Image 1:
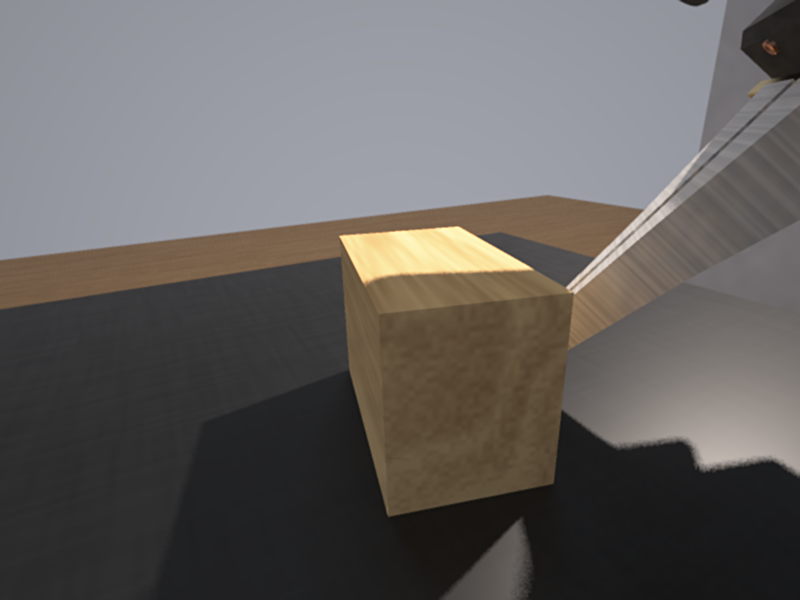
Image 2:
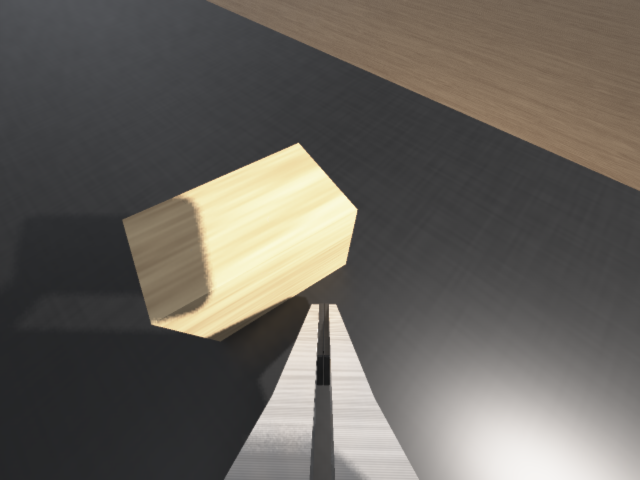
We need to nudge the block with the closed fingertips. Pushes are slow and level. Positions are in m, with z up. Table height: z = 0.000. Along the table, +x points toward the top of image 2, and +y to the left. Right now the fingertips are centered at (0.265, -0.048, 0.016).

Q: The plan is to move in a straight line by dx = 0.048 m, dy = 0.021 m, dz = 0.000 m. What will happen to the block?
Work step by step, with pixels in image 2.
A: The push goes from (323, 314) to (287, 231).
In image 2, it goes mostly up.
The center of mass is at (257, 246). Projected to the push's height, it's at (263, 257).
The push's line passes right of the center of mass.
Pushing up, right of the center of mass, turns it counterclockwise.
Answer: It slides, and turns counterclockwise by about 40° (seen from above).

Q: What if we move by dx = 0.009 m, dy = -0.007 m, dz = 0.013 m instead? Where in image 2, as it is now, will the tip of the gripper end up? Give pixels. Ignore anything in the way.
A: (338, 287)
